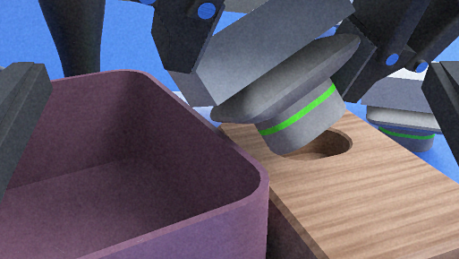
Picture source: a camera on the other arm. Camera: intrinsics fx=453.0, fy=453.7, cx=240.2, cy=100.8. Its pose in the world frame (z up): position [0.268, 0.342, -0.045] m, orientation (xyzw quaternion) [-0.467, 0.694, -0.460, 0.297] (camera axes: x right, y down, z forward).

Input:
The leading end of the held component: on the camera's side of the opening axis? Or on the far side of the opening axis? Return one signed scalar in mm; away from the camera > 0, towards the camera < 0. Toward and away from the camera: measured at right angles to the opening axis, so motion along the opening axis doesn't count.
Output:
-22.5
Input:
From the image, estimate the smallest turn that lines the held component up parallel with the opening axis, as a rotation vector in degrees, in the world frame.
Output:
[26, -24, 0]
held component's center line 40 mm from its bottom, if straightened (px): (320, 14)
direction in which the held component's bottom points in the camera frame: [0.52, 0.84, 0.16]
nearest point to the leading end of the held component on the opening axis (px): (313, 104)
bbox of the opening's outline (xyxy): [269, 126, 349, 159]
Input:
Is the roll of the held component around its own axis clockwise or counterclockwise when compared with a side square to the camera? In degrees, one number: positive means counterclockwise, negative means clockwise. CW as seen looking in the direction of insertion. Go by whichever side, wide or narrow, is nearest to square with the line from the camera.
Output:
22
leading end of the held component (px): (309, 130)
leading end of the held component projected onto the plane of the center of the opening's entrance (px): (306, 171)
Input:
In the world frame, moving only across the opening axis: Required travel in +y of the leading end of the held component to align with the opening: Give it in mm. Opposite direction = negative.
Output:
-12.7
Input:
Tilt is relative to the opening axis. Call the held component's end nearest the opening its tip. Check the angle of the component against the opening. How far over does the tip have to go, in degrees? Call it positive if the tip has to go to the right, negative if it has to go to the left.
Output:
-34°
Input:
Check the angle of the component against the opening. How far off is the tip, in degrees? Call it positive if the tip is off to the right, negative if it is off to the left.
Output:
+34°
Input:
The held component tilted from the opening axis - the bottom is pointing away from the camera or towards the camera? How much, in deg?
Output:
towards, 6°
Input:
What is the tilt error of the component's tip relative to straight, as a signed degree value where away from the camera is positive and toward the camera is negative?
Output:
-6°
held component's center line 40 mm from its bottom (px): (249, 30)
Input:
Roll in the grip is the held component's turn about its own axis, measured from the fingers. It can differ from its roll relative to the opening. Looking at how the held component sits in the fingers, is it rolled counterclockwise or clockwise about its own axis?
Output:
clockwise
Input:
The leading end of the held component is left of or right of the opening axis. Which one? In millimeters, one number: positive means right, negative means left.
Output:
-0.4
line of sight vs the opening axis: 62°
